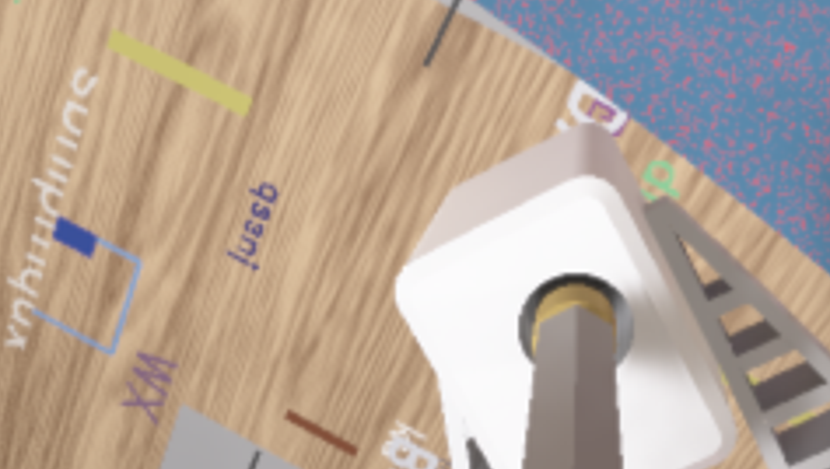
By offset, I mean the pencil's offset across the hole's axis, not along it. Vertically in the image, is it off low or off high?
High
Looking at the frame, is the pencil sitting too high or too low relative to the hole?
Too high
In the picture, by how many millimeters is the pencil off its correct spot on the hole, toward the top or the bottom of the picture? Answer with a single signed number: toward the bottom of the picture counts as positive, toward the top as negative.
-2 mm
